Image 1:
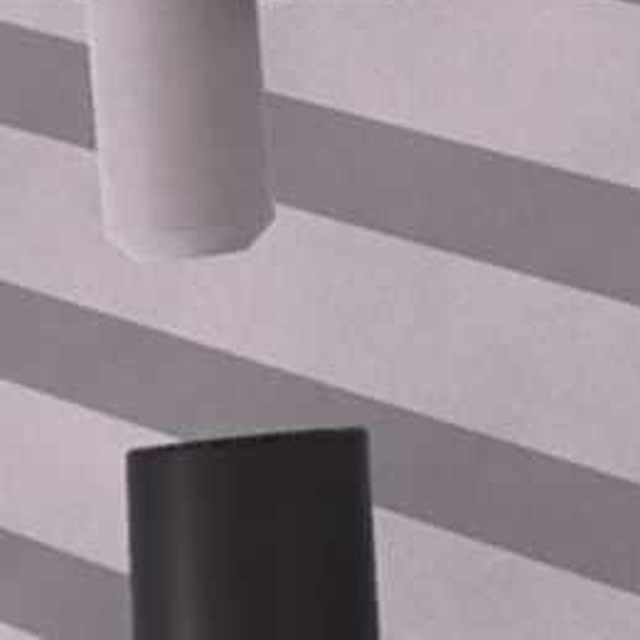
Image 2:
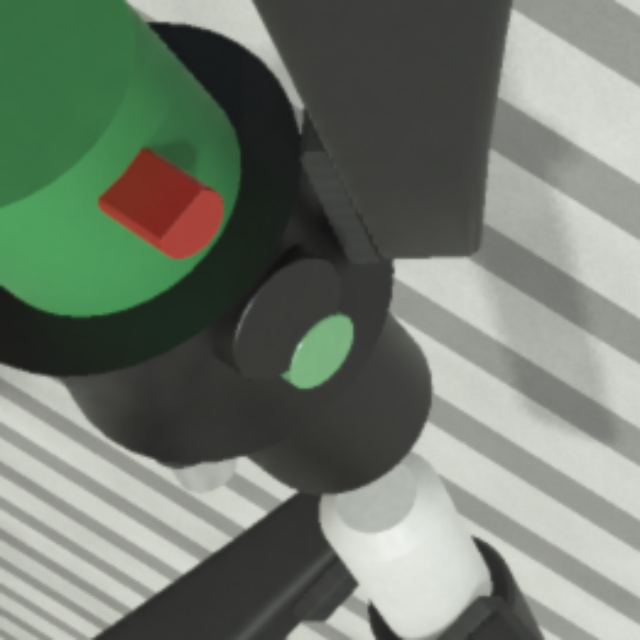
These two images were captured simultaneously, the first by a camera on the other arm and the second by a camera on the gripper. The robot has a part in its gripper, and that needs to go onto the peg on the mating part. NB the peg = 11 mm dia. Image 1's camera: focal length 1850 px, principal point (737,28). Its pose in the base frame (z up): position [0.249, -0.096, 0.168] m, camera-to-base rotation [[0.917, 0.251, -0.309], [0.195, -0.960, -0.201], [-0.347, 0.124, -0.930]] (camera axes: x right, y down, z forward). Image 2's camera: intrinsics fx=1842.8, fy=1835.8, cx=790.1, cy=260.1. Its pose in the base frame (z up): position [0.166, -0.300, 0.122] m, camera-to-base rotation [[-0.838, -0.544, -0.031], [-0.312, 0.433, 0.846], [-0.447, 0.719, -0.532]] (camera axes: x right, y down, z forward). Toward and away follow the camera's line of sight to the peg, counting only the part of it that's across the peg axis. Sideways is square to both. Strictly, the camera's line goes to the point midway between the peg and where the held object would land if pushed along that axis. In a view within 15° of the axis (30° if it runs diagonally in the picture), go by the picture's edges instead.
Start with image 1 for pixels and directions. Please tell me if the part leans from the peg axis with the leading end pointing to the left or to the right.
right

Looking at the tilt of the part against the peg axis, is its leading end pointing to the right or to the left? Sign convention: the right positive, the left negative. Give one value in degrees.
+2.3

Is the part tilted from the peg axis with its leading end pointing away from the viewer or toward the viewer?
away

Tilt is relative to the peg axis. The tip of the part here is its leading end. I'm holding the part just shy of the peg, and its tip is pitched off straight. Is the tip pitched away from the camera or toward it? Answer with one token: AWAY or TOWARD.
AWAY

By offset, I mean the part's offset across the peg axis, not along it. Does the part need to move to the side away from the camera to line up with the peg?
No

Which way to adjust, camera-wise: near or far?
Near.
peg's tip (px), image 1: (193,254)
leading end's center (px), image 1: (248,437)
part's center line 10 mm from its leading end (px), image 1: (255,589)
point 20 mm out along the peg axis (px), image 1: (219,553)
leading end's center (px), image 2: (340,403)
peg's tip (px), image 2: (376,495)
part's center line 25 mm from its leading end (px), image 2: (208,281)
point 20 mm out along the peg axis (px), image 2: (314,394)
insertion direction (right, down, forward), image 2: [0.05, 0.51, 0.86]
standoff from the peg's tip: 13 mm
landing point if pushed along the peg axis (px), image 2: (378,466)
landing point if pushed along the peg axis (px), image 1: (232,249)

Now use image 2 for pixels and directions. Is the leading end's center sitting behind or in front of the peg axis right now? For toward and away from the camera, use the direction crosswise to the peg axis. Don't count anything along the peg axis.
behind

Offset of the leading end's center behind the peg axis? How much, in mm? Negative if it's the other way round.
+2
